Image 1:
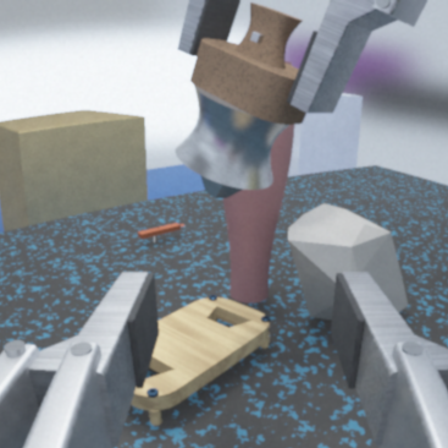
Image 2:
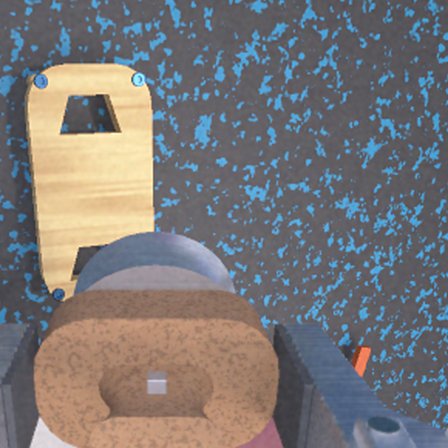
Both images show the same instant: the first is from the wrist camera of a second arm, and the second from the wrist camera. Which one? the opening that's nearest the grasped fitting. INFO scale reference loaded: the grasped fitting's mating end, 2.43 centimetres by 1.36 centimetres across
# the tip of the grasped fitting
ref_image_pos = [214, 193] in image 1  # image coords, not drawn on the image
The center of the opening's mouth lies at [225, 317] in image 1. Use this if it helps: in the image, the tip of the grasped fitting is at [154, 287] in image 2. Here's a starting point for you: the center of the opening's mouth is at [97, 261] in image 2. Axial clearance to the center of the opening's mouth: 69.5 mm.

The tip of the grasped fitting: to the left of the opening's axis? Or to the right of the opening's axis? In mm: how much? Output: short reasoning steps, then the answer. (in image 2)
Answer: Tip at [154, 287], opening at [97, 261]
Gap along the axis ≈ 69.5 mm
Pushed straight in, it lands at [96, 239]
Its miss has a component of 0.7 px to the left
Scale that way ≈ 2.34 px/mm
Offset = 0.7 / 2.34 = 0.3 mm
So: 0.3 mm left
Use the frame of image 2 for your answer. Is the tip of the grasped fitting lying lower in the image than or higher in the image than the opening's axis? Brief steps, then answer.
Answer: Tip at [154, 287], opening at [97, 261]
Gap along the axis ≈ 69.5 mm
Pushed straight in, it lands at [96, 239]
Its miss has a component of 22.2 px toward the top of the picture
Scale that way ≈ 2.37 px/mm
Offset = 22.2 / 2.37 = 9.4 mm
So: Higher
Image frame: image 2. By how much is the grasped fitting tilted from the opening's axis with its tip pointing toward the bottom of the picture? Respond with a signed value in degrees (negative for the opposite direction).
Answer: -2
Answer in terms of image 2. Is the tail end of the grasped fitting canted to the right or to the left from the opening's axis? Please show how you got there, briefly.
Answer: Tip at [154, 287]
50 mm back along its center line: [155, 357]
If it were straight, that would be at [225, 346]
The difference has a component of 65.4 px to the left
At about 3.91 px/mm, that's 65.4 / 3.91 = 16.7 mm
Its tail end leans asin(16.7 / 50) = 20° that way, so its tip points to the right
So: Left
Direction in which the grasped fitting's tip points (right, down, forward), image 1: [-0.30, 0.74, 0.60]
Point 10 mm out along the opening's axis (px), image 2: [104, 267]
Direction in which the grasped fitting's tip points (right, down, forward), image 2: [0.00, -0.42, 0.91]
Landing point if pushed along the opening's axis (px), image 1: [214, 324]
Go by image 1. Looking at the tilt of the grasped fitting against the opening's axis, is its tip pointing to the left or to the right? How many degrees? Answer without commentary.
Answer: 16° left
